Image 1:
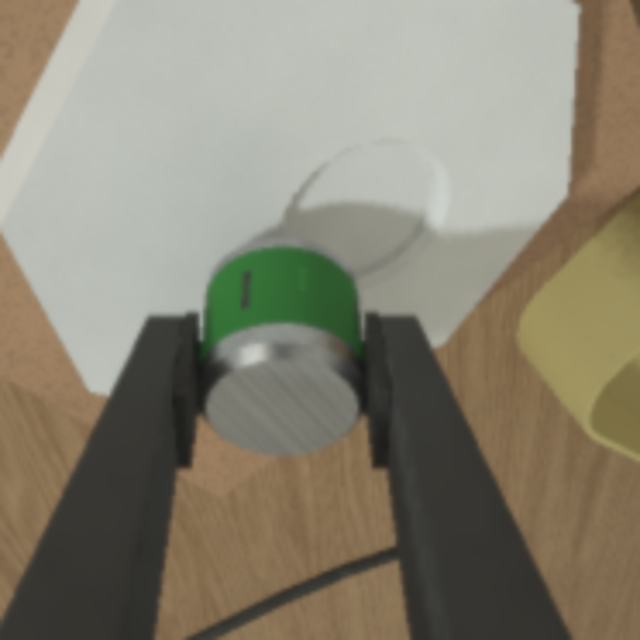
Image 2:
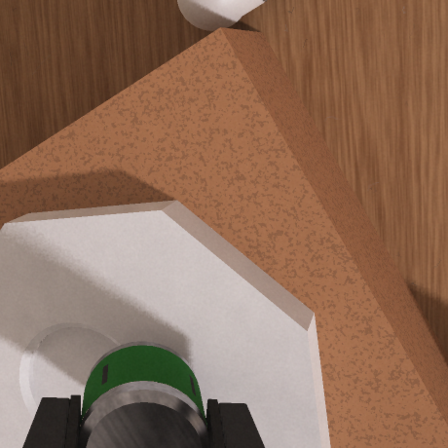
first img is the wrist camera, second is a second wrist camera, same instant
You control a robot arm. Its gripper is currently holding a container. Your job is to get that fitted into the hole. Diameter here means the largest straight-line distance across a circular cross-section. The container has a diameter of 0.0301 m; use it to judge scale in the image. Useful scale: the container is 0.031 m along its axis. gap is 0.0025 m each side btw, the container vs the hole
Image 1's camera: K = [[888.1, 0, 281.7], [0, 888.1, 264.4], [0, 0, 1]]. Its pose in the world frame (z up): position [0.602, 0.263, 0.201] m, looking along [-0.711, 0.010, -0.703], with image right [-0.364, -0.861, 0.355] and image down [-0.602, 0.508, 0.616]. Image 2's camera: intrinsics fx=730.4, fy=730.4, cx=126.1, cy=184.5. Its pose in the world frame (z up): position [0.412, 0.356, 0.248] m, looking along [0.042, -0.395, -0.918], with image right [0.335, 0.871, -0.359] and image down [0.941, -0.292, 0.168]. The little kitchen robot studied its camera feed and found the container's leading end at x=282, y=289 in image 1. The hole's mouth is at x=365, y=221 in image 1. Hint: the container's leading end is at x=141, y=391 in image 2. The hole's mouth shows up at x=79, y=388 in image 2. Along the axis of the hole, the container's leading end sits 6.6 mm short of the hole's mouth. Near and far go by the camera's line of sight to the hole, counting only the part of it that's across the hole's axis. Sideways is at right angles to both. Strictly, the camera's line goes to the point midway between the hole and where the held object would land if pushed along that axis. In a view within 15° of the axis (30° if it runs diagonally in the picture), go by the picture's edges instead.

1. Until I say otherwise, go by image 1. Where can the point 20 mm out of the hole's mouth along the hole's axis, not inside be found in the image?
x=409, y=283

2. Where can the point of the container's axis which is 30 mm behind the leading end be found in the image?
x=282, y=406

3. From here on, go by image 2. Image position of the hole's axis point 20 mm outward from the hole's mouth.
x=47, y=421

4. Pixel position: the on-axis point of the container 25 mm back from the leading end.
x=143, y=442

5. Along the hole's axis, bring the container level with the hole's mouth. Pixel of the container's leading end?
x=150, y=381

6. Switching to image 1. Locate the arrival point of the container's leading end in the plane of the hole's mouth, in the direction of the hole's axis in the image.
x=270, y=268

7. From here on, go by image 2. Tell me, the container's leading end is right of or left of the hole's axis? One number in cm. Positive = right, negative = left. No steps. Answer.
1.31

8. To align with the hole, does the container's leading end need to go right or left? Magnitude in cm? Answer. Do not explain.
Left, 1.31 cm

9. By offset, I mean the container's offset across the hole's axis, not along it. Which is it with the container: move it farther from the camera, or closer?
Move it farther from the camera, 17.4 mm.

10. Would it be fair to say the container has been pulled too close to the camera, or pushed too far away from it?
pulled
